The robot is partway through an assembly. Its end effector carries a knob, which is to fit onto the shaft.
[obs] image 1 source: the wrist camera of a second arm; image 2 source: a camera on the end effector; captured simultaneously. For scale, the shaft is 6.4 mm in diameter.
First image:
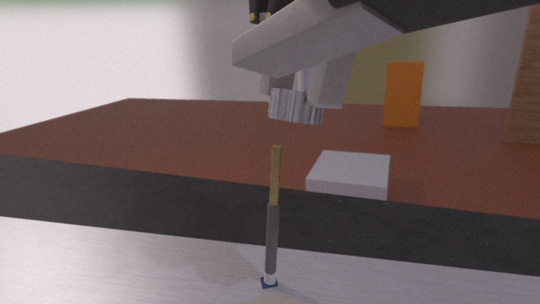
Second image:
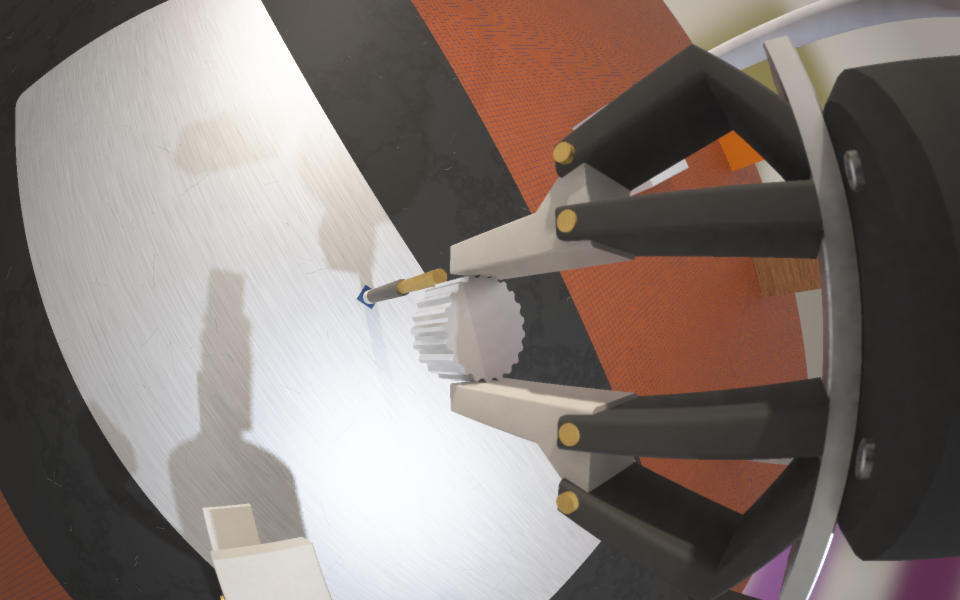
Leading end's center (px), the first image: [294, 120]
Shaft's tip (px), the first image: [276, 146]
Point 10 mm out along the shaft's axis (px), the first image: [277, 131]
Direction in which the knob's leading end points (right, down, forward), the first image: [-0.13, 0.98, 0.17]
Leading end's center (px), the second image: [452, 330]
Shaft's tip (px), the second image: [439, 276]
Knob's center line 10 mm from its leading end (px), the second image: [473, 329]
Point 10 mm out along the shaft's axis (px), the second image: [451, 273]
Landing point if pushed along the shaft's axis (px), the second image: [424, 330]
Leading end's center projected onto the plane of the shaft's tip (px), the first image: [291, 157]
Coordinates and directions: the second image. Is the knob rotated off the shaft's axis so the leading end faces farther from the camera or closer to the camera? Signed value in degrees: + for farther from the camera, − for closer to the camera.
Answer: -10.4
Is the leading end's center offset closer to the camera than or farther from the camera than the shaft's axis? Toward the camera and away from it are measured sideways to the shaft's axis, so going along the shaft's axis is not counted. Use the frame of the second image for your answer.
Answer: Closer
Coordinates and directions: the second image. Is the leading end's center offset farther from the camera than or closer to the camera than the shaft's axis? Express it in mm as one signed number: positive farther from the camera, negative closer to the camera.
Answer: -9.6
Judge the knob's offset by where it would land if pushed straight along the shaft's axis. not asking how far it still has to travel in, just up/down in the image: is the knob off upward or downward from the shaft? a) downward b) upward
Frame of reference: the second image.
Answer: a
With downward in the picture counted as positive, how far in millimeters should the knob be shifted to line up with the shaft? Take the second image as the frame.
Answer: -19.5 mm
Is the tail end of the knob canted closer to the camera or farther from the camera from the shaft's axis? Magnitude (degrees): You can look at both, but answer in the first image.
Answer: 9.5° farther
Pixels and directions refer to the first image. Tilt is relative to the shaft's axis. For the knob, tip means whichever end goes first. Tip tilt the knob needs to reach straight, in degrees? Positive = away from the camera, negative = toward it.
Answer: +9.5°
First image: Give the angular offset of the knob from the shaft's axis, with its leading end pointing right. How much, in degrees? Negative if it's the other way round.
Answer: -4.7
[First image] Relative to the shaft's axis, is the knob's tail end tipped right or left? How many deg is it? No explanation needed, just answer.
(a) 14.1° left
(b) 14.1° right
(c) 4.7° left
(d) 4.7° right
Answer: d
